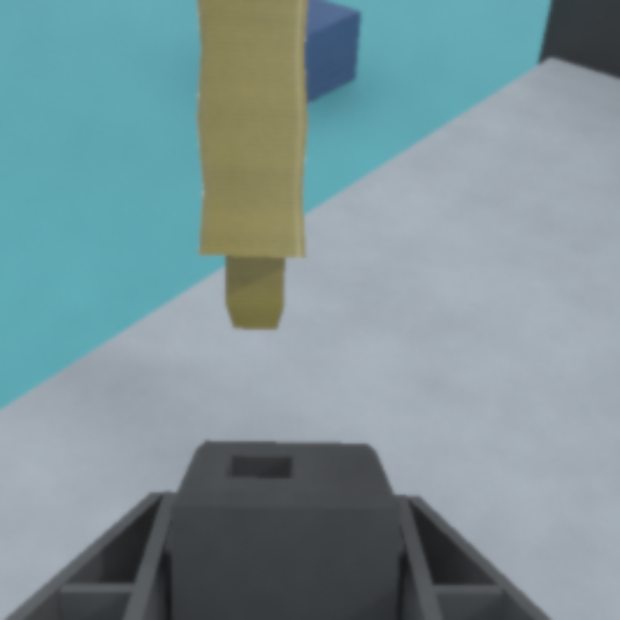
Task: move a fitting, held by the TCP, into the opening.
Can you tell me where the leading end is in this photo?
x=256, y=326
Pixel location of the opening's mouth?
x=260, y=465
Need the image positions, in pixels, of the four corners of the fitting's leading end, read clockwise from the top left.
x=237, y=323, x=277, y=324, x=277, y=329, x=233, y=328
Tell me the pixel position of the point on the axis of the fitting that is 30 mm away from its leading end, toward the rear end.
x=256, y=46
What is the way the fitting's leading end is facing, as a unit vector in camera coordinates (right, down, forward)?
[-0.03, 0.97, 0.25]
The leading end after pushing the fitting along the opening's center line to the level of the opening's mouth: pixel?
x=256, y=462
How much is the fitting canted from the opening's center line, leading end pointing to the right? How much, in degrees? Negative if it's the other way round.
+0.3
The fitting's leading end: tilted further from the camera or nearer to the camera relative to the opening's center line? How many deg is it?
0.0°
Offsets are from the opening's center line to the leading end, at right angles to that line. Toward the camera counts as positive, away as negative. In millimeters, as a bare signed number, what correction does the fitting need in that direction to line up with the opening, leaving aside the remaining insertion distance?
2
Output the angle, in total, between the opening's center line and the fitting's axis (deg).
0.3°
